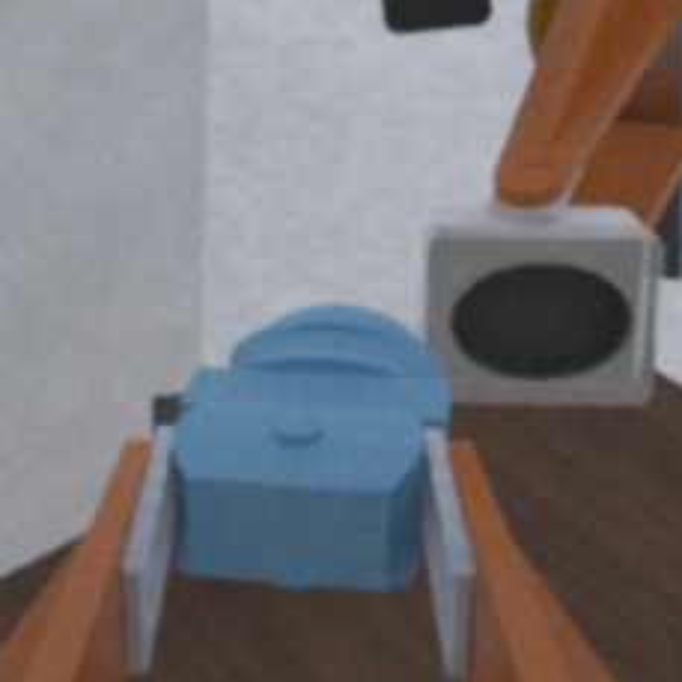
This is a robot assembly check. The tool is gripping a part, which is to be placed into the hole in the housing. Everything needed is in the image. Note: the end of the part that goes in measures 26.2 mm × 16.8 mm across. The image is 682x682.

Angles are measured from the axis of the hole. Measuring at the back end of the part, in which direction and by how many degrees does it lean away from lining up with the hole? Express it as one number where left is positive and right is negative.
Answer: +8°
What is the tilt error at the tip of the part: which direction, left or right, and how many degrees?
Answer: Right, 8°
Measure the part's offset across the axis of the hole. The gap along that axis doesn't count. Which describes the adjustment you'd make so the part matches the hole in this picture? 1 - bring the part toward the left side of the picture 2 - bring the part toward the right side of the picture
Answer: 2
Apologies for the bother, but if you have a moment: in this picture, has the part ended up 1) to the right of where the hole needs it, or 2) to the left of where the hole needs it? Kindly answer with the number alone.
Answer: 2
